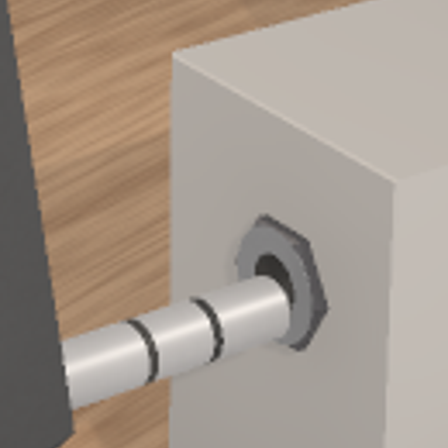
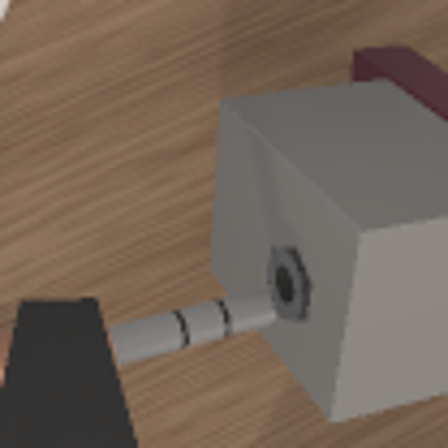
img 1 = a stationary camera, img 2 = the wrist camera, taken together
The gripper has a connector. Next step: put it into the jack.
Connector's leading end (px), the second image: (270, 305)
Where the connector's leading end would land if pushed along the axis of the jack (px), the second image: (283, 302)
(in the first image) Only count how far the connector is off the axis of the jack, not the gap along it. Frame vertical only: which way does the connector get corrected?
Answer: Toward the top
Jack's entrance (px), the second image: (284, 284)
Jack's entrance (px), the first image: (274, 285)
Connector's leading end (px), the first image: (276, 304)
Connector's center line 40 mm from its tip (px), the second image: (42, 364)
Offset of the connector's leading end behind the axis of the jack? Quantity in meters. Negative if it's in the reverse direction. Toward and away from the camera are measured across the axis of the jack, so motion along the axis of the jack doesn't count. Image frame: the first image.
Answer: -0.0030
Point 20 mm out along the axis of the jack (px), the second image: (174, 307)
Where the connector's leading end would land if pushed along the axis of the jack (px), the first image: (296, 298)
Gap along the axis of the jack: 0.0023 m
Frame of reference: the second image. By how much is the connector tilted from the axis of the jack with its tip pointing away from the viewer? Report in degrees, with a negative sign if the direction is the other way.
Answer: 0
